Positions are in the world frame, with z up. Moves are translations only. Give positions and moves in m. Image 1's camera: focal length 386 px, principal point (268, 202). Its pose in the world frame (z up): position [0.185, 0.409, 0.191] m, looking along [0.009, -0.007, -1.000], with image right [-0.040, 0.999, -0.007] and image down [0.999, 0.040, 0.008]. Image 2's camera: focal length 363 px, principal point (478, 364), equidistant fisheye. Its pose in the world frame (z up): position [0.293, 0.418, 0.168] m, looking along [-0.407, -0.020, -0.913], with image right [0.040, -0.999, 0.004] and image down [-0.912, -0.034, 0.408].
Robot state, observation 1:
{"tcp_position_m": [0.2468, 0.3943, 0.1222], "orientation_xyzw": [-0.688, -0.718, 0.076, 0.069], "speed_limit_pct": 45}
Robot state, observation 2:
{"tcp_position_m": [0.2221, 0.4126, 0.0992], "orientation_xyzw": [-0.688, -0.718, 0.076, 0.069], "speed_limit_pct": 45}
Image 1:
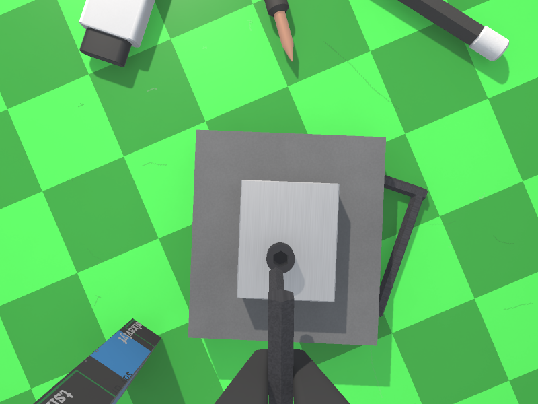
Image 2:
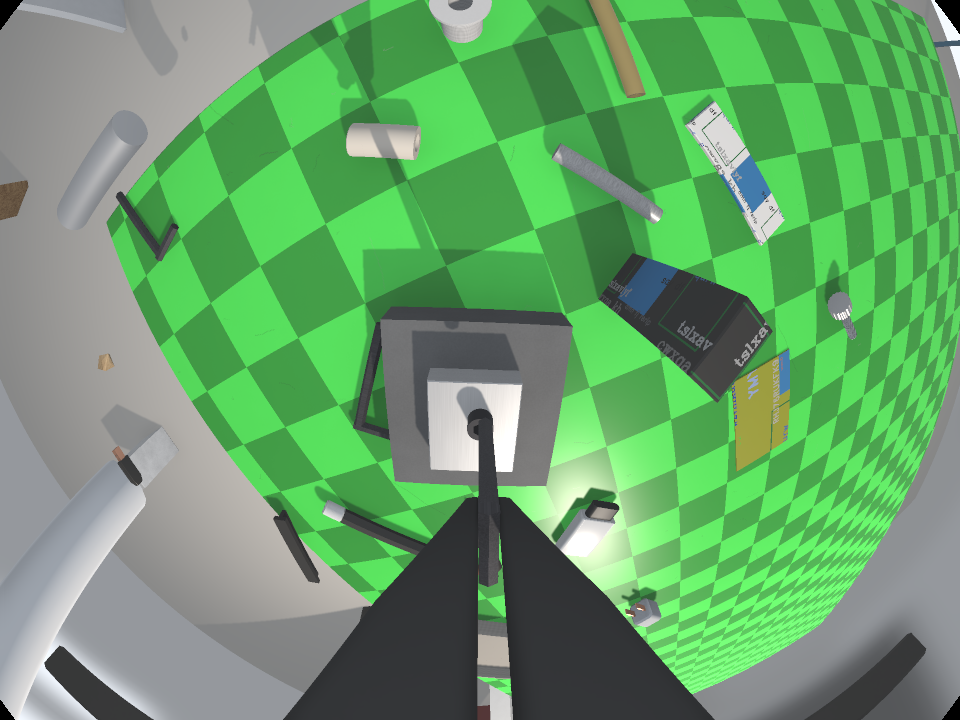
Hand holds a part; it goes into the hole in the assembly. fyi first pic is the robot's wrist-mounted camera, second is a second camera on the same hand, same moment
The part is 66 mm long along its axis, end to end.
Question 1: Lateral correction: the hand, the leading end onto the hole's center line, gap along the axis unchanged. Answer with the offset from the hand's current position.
[-0.0053, 0.0017, 0.0000]
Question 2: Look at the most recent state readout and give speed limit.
45%
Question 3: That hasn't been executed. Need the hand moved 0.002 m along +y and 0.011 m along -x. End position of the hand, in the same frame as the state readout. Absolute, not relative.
[0.2111, 0.4146, 0.0992]
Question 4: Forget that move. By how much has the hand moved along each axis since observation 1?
[-0.0247, 0.0183, -0.0230]
